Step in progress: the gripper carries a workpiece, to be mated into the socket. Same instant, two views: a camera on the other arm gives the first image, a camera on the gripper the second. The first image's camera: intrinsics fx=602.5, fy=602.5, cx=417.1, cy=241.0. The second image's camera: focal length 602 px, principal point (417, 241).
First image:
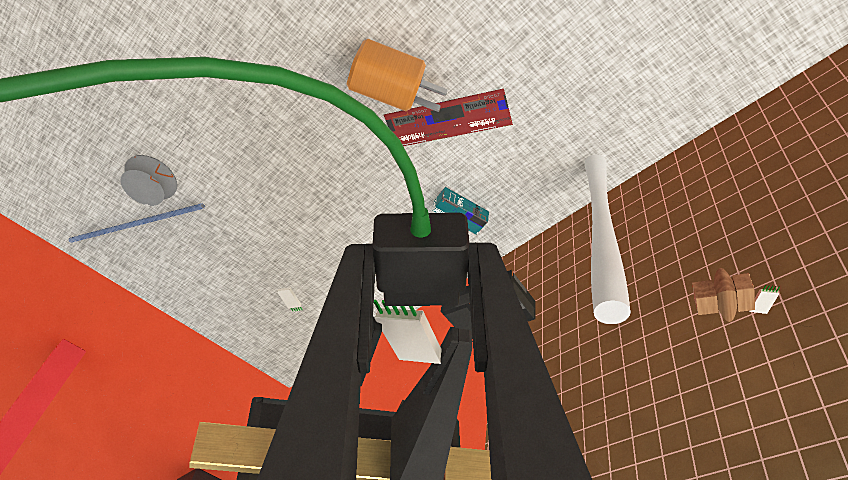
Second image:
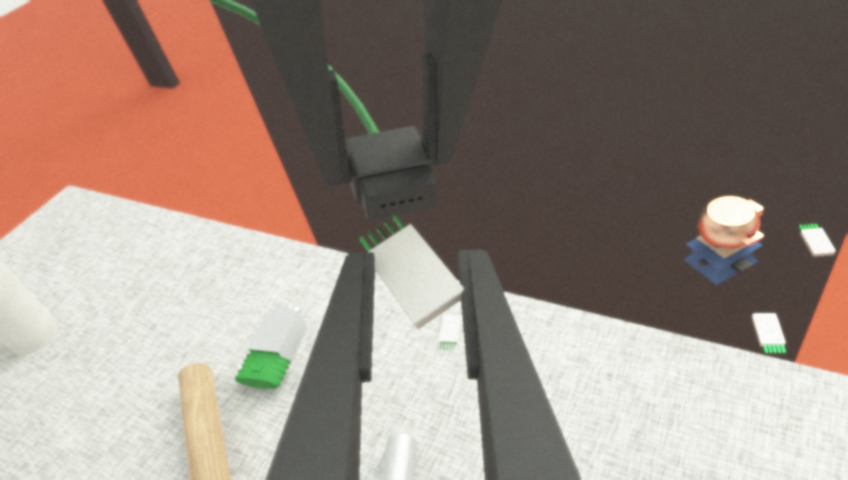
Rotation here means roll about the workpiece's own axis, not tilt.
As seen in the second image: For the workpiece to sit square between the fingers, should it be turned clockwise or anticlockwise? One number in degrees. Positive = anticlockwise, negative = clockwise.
-15
